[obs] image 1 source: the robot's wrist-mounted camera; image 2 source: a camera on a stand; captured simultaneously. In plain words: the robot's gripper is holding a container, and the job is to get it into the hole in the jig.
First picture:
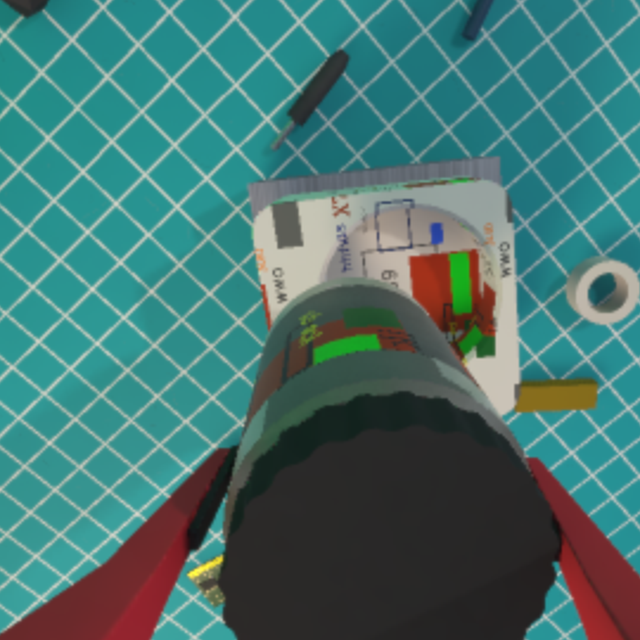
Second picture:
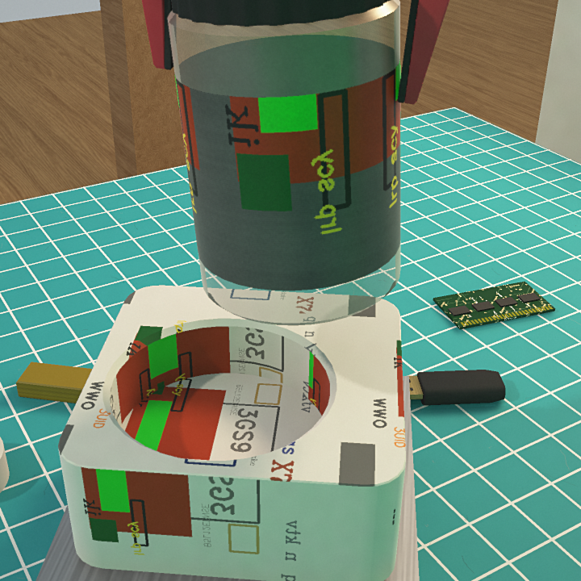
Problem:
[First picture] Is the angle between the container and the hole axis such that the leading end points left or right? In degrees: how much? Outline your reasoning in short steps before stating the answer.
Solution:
Leading end at (353, 362)
50 mm back along its center line: (368, 440)
If it were straight, that would be at (352, 439)
The difference has a component of 14.9 px right
At about 4.05 px/mm, that's 14.9 / 4.05 = 3.7 mm
Its rear end leans asin(3.7 / 50) = 4° that way, so its leading end points left
Answer: 4 degrees left
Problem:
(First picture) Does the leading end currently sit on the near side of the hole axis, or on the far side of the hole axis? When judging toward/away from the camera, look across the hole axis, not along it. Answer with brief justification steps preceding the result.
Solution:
The first picture: leading end at (353, 362), hole at (410, 297)
The second picture: leading end at (301, 276), hole at (220, 381)
Let g be the gap along the axis, d the offset away from the first picture's camera, and s the offset to the right in the first picture
s ≈ -24.9 mm
In the first picture it looks 13.1 mm out along the axis: 0.28 g + 0.94 d + 0.2 s = 13.1
In the second picture it looks 30.8 mm out along the axis: 0.8 g + 0.6 d + 0.07 s = 30.8
Solving: g = 33.8 mm, d = 9.2 mm
Answer: Far side
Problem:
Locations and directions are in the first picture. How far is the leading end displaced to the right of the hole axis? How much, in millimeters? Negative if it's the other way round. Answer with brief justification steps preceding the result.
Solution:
Leading end at (353, 362), hole at (410, 297)
Gap along the axis ≈ 33.7 mm
Pushed straight in, it lands at (353, 330)
Its miss has a component of 62.5 px left
Scale that way ≈ 2.51 px/mm
Offset = 62.5 / 2.51 = 24.9 mm
Answer: -24.9
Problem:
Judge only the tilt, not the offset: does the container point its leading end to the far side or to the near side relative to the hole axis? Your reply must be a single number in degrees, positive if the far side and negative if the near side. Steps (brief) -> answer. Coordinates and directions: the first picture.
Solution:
Leading end at (353, 362)
50 mm back along its center line: (368, 440)
If it were straight, that would be at (352, 439)
The difference has a component of 4.3 px to the far side
At about 3.64 px/mm, that's 4.3 / 3.64 = 1.2 mm
Its rear end leans asin(1.2 / 50) = 1° that way, so its leading end points to the near side
Answer: -1
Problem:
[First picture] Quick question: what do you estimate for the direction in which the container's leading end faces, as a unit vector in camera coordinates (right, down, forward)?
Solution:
[-0.13, -0.25, 0.96]
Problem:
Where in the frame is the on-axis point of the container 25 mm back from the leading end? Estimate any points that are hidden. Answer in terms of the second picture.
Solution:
(296, 201)
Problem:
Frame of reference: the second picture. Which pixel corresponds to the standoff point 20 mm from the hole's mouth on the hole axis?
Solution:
(218, 329)
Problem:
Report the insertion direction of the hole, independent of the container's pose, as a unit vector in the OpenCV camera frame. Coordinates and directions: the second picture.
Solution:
[-0.01, 0.86, 0.52]
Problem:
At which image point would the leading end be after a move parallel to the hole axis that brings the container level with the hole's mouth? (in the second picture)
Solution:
(299, 365)
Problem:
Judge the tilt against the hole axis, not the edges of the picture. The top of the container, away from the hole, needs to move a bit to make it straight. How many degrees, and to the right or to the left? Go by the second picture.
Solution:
4° to the right
